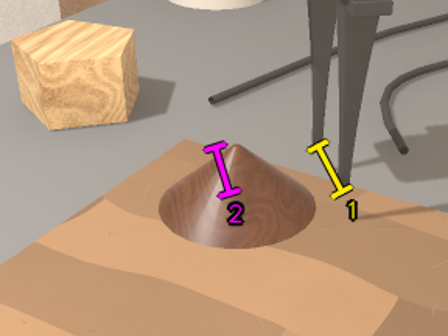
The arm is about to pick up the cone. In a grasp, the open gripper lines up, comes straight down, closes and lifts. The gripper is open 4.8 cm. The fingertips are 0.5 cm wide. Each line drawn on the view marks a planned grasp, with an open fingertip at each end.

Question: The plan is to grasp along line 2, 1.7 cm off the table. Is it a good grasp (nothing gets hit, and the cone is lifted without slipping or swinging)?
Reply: No.
